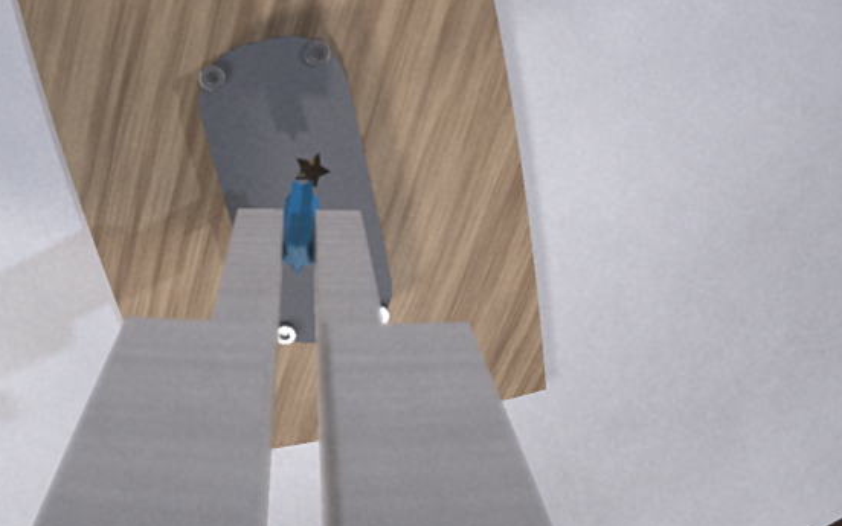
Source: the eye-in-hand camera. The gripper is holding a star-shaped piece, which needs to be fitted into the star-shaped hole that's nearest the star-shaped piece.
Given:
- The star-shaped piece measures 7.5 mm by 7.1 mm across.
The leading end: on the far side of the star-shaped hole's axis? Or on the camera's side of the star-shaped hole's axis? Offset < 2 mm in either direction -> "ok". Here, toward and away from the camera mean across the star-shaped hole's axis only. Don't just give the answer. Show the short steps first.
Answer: Leading end at [302, 192], star-shaped hole at [311, 170]
Gap along the axis ≈ 16.8 mm
Pushed straight in, it lands at [302, 169]
Its miss has a component of 1.2 px towards the camera
Scale that way ≈ 3.87 px/mm
Offset = 1.2 / 3.87 = 0.3 mm
Answer: ok
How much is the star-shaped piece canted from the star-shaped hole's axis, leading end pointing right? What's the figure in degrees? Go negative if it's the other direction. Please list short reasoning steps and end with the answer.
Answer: Leading end at [302, 192]
30 mm back along its center line: [297, 254]
If it were straight, that would be at [301, 249]
The difference has a component of 4.4 px left
At about 5.47 px/mm, that's 4.4 / 5.47 = 0.8 mm
Its rear end leans asin(0.8 / 30) = 2° that way, so its leading end points right
Answer: 2
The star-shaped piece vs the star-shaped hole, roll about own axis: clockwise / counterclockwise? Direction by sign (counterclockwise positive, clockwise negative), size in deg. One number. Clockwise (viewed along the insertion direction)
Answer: -14
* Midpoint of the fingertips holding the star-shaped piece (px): [298, 238]
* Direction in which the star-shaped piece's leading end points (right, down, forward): [0.03, -0.30, 0.95]
